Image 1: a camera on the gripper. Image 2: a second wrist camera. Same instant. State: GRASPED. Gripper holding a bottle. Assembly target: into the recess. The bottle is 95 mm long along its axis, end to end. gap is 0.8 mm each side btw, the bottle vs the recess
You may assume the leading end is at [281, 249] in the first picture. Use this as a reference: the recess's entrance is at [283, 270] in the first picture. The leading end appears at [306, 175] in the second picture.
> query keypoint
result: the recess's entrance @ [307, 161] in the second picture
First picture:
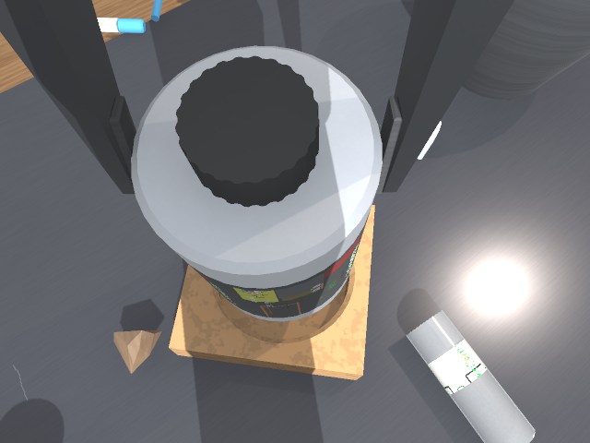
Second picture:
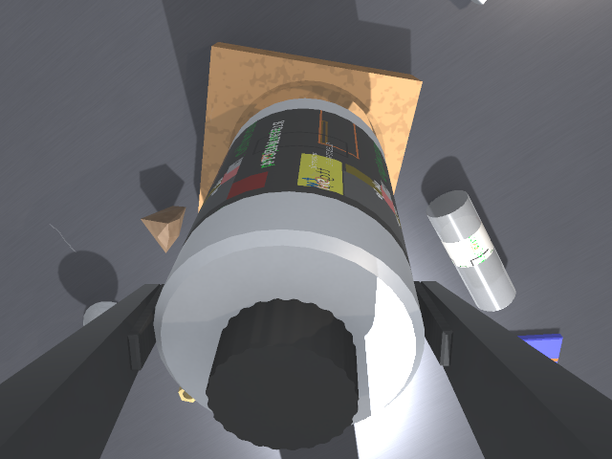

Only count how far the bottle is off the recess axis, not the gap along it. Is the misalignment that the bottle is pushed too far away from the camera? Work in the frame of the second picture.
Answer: No

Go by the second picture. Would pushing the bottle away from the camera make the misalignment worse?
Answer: No

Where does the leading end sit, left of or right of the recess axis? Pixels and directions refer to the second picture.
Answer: left

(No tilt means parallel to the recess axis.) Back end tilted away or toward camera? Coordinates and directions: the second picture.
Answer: away

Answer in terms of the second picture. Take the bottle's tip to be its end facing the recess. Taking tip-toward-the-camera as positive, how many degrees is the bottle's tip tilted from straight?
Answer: 5.4 degrees
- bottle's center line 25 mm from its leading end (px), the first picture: [276, 229]
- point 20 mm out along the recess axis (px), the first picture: [283, 253]
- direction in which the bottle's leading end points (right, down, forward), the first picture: [0.04, 0.31, 0.95]
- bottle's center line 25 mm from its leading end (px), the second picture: [302, 210]
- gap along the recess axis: 20.3 mm
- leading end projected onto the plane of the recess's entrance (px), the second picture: [304, 157]
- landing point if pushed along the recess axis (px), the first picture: [280, 266]

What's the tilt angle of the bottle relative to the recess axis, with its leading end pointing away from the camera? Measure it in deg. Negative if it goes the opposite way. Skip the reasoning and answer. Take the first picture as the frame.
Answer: 6.0

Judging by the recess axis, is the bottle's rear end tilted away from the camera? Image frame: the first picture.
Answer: no

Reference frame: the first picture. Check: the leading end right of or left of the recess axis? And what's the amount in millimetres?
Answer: 0.9 mm left

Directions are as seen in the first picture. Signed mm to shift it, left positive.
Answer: -0.9 mm
